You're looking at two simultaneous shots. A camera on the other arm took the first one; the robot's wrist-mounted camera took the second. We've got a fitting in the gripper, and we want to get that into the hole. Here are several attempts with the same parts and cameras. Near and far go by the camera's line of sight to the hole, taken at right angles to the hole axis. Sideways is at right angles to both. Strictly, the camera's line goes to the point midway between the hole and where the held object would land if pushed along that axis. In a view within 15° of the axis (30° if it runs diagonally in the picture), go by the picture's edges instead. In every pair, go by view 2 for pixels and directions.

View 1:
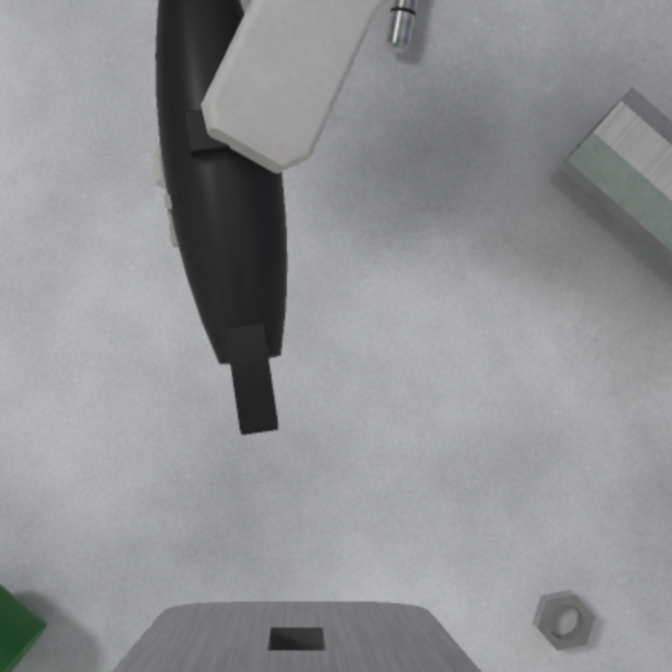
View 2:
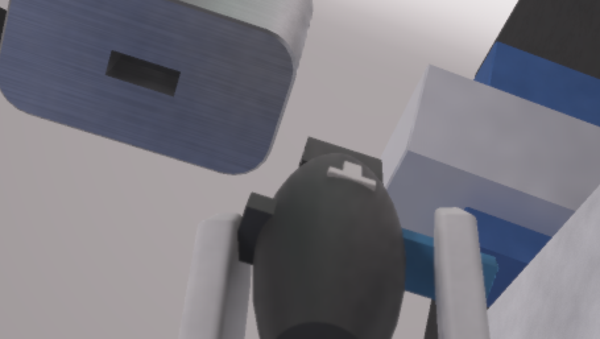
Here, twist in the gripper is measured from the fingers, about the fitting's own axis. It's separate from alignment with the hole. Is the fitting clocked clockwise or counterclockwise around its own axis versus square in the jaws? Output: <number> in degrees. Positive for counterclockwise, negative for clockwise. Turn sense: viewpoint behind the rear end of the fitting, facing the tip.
-20
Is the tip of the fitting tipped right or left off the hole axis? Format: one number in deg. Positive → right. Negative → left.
3
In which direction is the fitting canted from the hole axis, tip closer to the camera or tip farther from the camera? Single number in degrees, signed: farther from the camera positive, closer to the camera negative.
8
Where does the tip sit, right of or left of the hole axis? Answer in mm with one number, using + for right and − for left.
28.7
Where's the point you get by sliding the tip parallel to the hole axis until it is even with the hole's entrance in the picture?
(345, 113)

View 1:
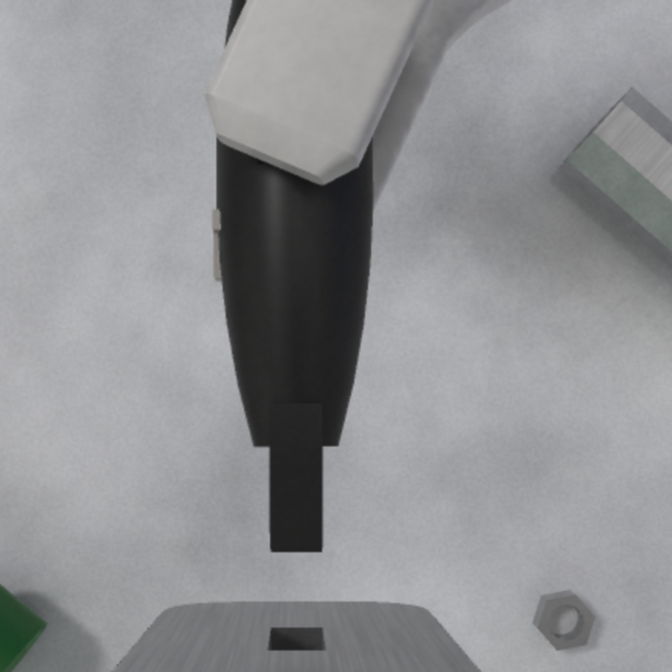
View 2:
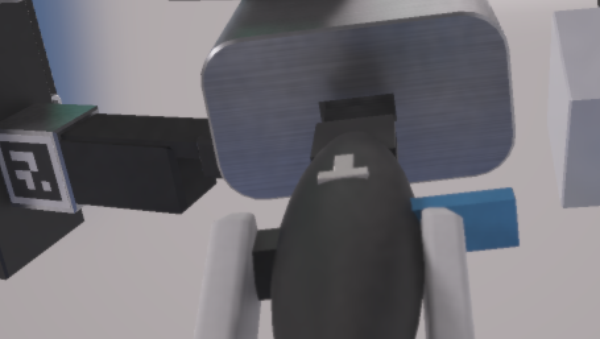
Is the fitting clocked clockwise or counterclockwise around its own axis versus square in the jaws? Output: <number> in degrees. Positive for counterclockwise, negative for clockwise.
6
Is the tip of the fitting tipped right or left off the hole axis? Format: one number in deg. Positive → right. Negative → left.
0
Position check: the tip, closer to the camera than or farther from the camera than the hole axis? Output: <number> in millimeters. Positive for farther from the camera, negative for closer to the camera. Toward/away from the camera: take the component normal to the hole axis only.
0.0
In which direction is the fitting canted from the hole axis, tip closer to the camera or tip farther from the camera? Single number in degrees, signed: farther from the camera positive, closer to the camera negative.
0
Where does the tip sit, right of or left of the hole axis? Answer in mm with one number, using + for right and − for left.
0.0
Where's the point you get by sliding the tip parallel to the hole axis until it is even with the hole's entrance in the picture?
(357, 111)

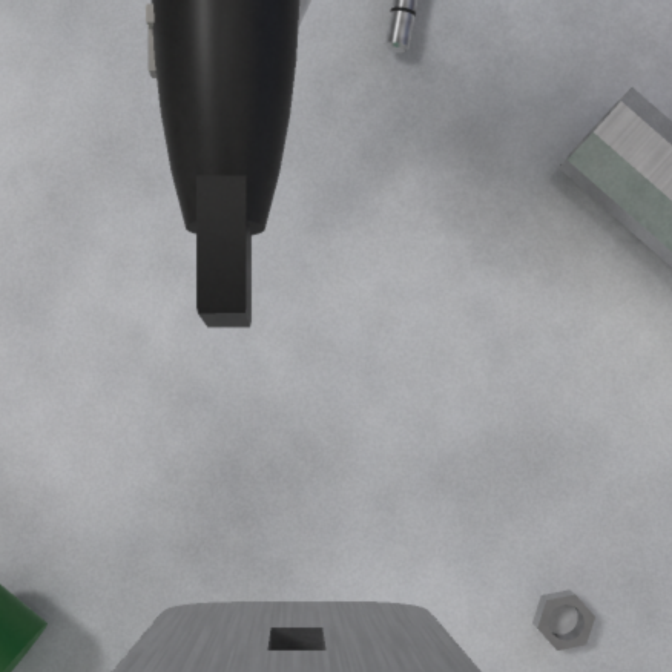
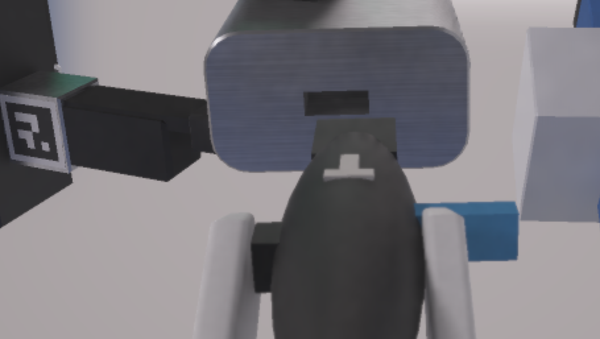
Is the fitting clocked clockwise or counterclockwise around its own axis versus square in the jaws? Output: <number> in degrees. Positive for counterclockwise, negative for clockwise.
0
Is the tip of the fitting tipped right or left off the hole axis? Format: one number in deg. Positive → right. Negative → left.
0
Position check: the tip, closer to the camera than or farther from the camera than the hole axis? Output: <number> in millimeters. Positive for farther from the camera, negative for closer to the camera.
-5.9
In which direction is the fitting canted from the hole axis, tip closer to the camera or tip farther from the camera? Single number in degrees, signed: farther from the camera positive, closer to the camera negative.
0
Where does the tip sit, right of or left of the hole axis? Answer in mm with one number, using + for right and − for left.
3.1
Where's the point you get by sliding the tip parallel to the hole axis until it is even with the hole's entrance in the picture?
(360, 69)

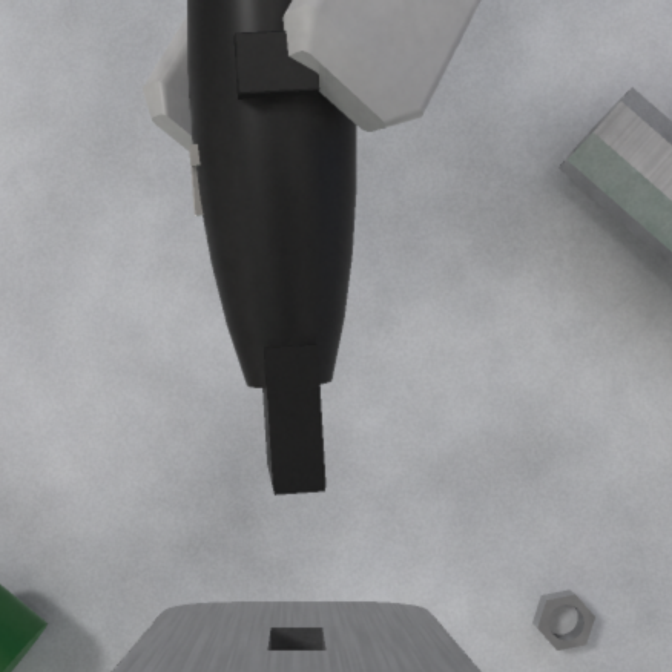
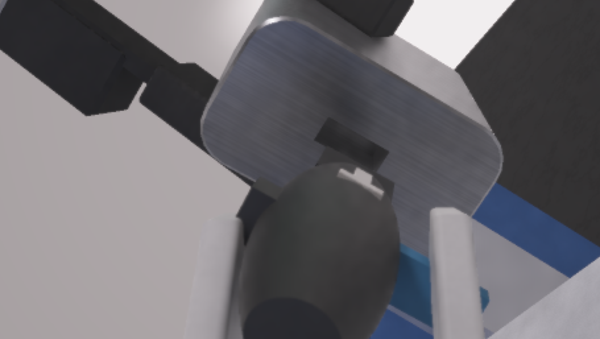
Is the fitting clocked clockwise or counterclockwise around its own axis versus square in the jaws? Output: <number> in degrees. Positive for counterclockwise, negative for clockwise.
-30
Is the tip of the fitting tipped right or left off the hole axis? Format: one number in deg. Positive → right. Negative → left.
6
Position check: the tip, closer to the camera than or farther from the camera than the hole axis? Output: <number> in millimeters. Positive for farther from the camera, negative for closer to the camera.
-0.1
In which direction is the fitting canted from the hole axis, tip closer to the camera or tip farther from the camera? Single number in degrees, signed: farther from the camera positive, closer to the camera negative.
8
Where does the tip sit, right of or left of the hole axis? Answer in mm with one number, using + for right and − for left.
0.0
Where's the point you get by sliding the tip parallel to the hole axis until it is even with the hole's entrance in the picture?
(352, 145)

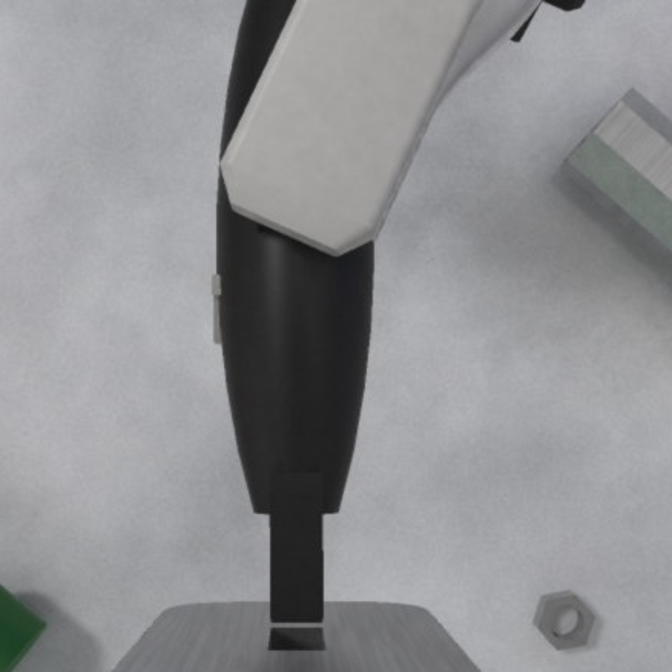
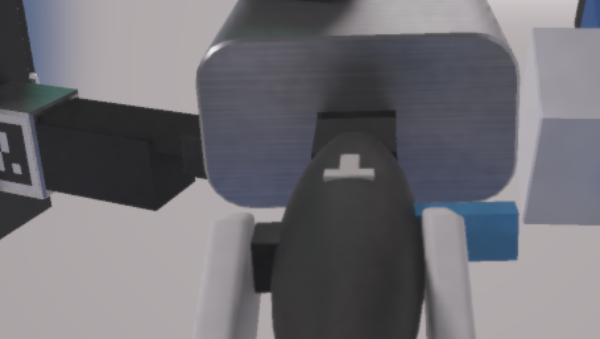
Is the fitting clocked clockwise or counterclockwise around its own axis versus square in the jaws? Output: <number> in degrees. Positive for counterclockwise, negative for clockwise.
0
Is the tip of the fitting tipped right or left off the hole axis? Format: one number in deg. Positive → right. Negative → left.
0
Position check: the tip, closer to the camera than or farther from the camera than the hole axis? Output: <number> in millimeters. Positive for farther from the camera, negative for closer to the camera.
0.0
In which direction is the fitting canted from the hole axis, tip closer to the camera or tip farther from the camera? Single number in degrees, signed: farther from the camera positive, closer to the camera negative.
0
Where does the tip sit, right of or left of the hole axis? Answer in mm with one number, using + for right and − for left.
0.0
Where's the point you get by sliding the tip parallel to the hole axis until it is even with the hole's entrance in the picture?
(356, 125)
